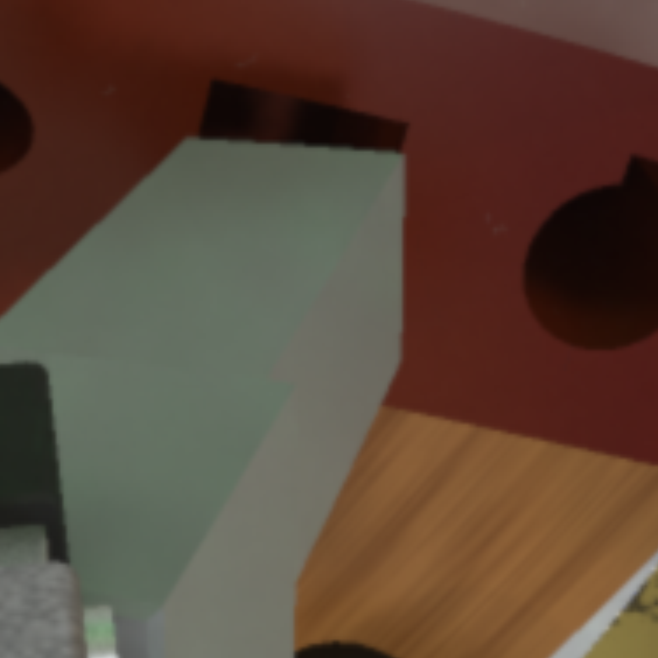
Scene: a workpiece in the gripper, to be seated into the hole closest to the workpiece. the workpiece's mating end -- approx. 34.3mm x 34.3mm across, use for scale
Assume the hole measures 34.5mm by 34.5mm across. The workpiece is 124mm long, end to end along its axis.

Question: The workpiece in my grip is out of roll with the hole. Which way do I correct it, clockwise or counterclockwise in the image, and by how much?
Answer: Clockwise, by 16.6°.

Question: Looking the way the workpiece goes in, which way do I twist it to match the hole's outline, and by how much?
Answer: Clockwise, 16.6°

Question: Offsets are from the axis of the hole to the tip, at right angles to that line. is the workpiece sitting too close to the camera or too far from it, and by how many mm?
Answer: too close to the camera, 1.1 mm

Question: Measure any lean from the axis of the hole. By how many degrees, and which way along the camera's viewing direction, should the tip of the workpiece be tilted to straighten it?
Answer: 6.7° toward the camera

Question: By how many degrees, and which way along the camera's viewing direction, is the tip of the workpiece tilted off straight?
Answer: 6.7° away from the camera

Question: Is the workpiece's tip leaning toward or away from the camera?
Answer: It's leaning away from the camera.

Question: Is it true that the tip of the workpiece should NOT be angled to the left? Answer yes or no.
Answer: no
